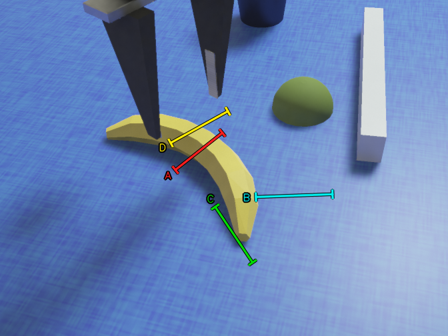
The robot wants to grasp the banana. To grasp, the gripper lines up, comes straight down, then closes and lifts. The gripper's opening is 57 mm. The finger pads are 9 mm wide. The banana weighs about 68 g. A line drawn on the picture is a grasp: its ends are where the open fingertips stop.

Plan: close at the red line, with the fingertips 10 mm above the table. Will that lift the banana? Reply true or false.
true
